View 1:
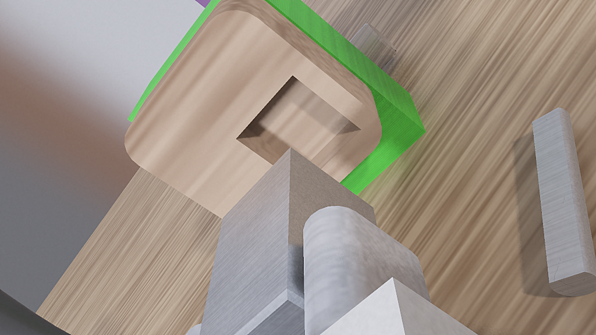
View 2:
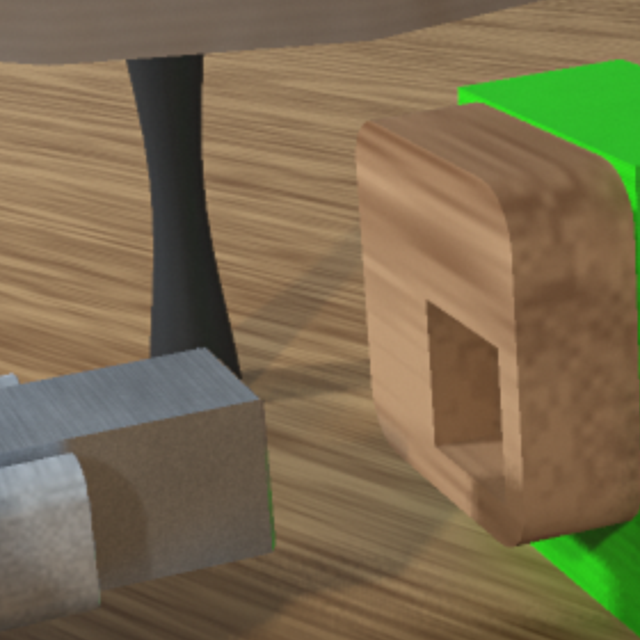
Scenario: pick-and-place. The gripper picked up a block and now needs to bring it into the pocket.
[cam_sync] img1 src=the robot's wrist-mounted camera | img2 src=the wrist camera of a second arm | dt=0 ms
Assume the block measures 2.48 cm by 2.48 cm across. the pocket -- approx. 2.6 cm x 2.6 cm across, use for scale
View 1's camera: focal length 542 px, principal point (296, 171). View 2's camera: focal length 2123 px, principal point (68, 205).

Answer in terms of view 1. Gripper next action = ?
It's lined up and straight, so push it straight in.
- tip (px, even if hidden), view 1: (297, 210)
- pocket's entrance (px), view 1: (298, 134)
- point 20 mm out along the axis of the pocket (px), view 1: (297, 170)
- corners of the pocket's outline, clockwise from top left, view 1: (292, 75), (361, 129), (303, 186), (235, 138)
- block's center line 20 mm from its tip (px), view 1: (297, 268)
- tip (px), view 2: (243, 446)
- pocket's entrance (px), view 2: (464, 399)
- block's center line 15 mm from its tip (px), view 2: (151, 465)
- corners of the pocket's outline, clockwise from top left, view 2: (425, 298), (497, 347), (506, 505), (434, 446)
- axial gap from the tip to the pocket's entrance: 37.0 mm
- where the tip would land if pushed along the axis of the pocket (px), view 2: (464, 400)
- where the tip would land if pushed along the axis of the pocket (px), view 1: (298, 135)
